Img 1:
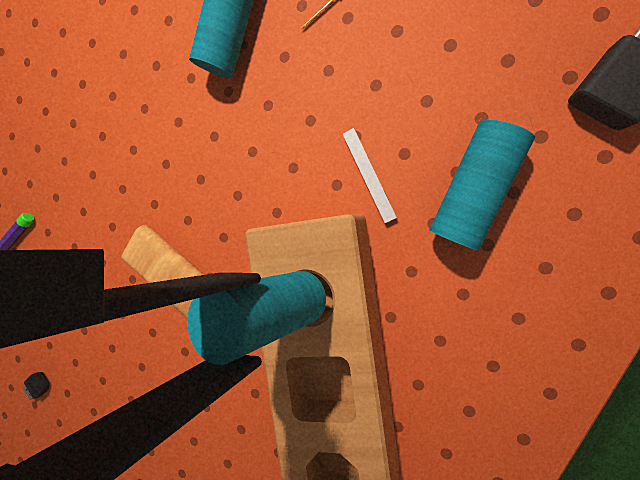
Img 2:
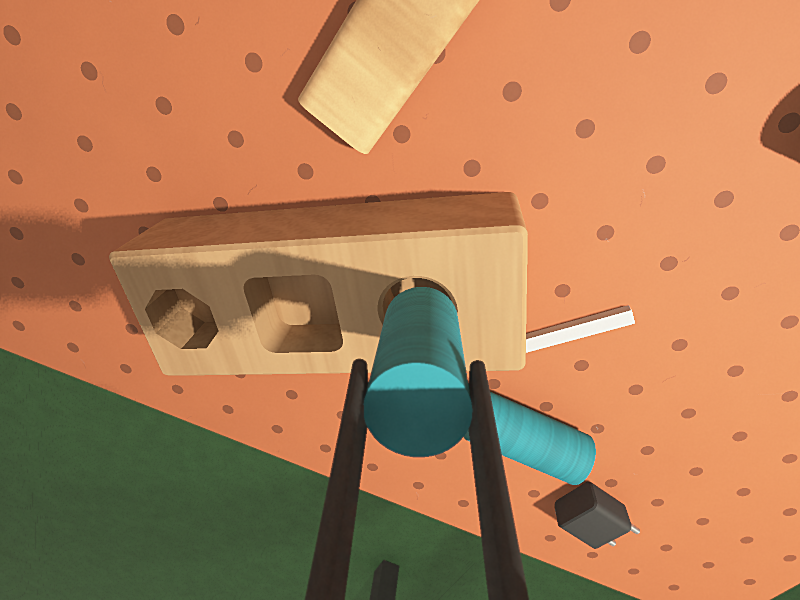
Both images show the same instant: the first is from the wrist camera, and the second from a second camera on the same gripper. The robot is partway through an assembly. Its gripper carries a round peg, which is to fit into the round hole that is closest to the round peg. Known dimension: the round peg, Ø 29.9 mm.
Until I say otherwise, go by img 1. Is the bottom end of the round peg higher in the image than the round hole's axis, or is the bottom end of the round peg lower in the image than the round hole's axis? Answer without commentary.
Higher

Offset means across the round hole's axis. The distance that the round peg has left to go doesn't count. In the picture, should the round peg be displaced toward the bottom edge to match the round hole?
Yes

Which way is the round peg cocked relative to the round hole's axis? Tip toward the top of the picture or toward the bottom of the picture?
Down

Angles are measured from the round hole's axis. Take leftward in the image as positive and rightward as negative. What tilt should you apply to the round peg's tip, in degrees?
11°

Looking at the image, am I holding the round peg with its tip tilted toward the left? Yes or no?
No
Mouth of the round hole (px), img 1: [306, 298]
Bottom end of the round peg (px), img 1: [302, 297]
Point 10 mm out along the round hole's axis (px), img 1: [301, 302]
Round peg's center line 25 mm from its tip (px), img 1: [276, 305]
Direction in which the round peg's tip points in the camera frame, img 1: [0.46, -0.01, 0.89]
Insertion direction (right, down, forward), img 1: [0.28, -0.08, 0.96]
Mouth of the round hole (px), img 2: [417, 311]
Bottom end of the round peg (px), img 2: [421, 321]
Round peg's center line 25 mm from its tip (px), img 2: [420, 347]
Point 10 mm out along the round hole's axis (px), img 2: [414, 324]
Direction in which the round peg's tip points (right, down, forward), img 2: [0.06, -0.33, 0.94]
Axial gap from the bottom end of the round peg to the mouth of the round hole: 8 mm
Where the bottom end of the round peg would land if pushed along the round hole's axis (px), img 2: [423, 311]
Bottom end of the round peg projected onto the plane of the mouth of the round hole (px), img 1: [306, 294]

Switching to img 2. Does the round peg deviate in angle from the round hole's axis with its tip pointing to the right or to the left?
Left

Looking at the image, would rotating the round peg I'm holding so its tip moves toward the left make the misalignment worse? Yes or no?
Yes
